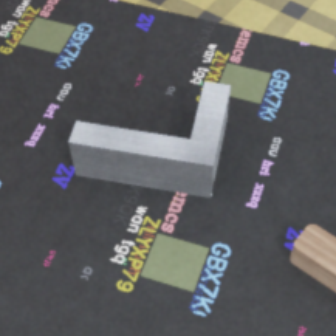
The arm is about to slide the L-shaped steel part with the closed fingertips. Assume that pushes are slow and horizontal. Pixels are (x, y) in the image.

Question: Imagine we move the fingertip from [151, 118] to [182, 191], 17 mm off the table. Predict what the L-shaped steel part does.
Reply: It slides, and turns counterclockwise by about 30° (seen from above).
